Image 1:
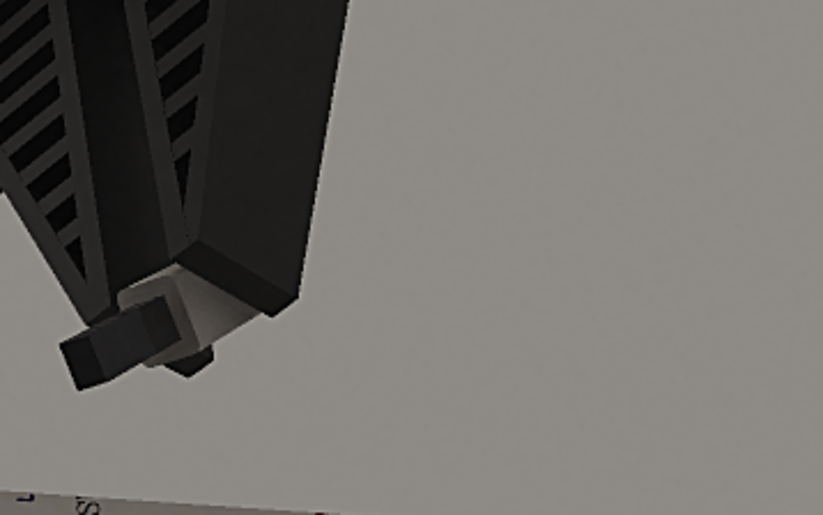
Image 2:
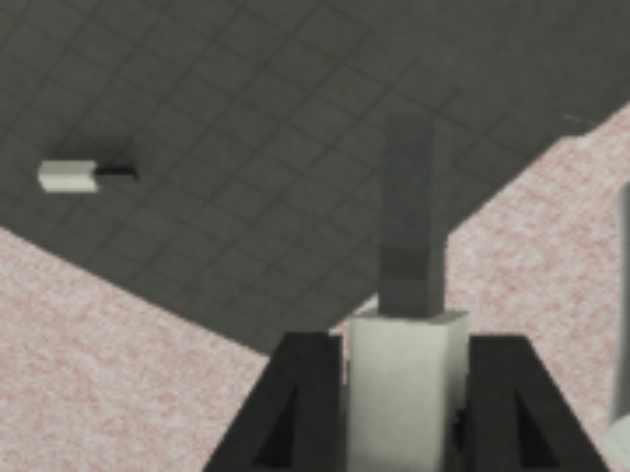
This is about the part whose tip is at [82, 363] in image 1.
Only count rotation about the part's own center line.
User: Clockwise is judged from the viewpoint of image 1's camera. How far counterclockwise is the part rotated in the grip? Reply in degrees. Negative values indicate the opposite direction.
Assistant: -16

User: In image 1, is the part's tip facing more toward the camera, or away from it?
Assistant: Toward

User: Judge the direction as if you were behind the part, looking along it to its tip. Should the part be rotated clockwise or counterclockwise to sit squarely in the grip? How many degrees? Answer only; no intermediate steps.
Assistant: 16° clockwise

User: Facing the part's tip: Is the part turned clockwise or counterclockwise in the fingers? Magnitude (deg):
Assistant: 16° clockwise

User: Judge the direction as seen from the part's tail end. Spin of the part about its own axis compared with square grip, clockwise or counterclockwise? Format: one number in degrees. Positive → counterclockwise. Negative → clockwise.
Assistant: 16
